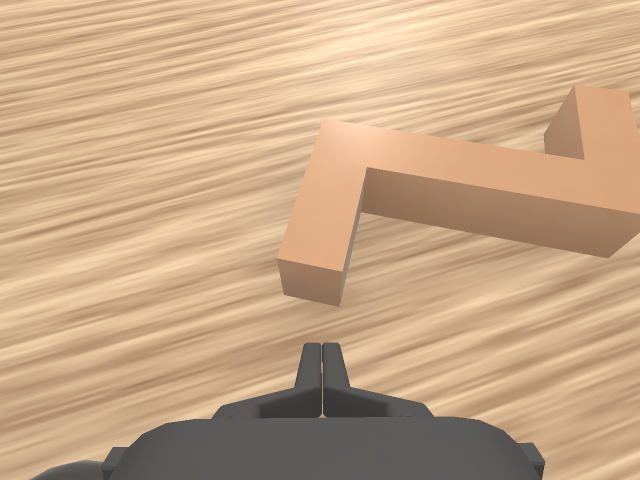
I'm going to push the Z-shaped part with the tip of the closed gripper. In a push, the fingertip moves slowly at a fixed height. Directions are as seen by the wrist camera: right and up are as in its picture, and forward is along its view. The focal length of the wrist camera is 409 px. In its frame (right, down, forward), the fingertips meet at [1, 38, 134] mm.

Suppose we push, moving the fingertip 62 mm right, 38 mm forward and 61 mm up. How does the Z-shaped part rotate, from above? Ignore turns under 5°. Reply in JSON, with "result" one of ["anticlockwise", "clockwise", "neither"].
{"result": "neither"}

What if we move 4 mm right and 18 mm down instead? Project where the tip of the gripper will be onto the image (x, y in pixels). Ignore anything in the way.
[334, 410]

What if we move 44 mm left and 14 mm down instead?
[188, 398]
